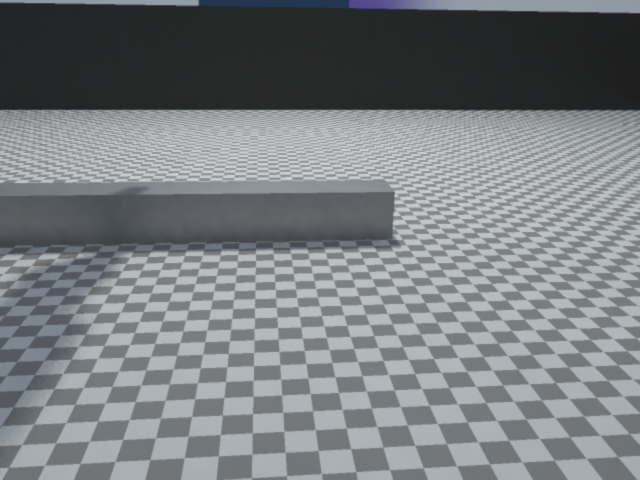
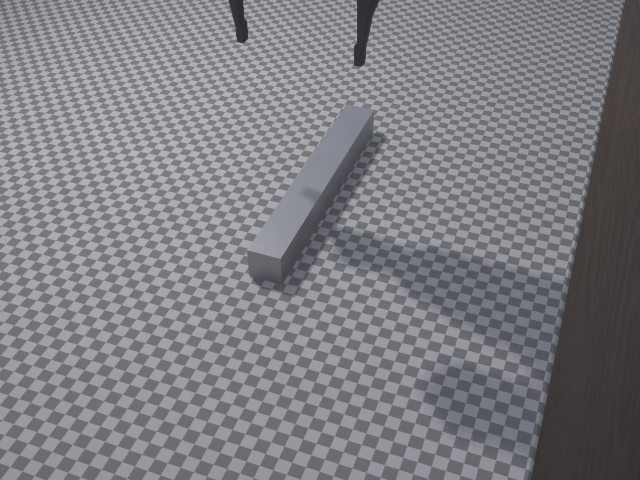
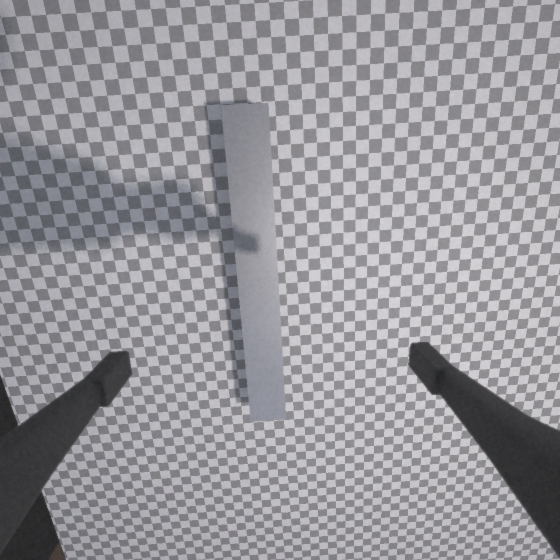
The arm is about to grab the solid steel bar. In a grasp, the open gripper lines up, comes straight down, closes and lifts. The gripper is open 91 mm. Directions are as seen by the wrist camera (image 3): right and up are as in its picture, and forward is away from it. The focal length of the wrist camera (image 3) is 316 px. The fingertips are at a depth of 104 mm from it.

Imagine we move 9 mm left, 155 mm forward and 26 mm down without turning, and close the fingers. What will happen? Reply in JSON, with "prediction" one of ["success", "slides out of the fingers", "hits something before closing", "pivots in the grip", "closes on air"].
{"prediction": "pivots in the grip"}

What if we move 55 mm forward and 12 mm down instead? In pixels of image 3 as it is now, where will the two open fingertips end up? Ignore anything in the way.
(183, 357) and (364, 351)

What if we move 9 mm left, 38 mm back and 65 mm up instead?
(1, 94) and (440, 92)

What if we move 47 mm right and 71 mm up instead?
(277, 142) and (550, 139)

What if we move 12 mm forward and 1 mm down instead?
(147, 356) and (395, 348)

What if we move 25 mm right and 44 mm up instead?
(207, 225) and (482, 220)

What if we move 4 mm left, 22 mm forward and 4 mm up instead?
(148, 337) and (376, 331)

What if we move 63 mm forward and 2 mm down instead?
(187, 336) and (360, 331)
